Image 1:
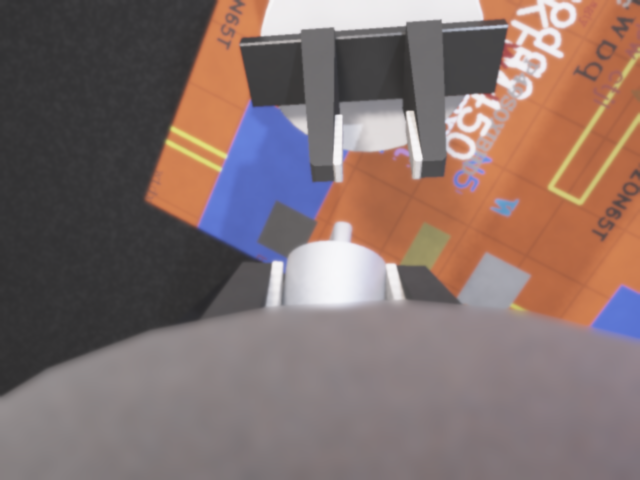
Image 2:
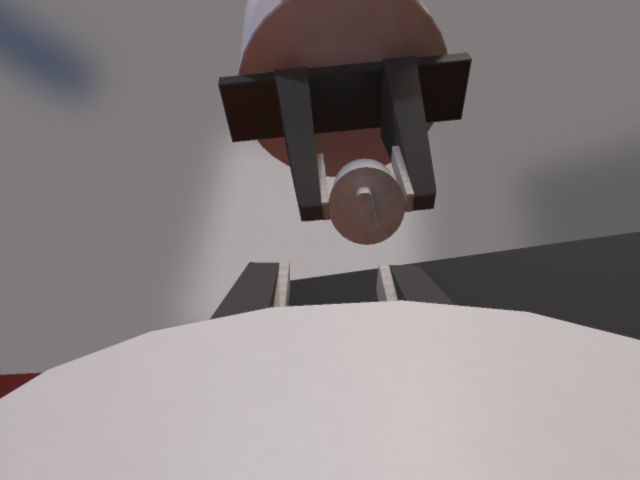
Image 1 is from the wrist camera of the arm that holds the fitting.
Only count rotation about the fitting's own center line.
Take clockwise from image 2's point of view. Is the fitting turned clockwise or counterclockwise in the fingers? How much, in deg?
Counterclockwise, 7°

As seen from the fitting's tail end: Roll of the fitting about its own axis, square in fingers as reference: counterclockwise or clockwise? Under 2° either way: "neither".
Clockwise
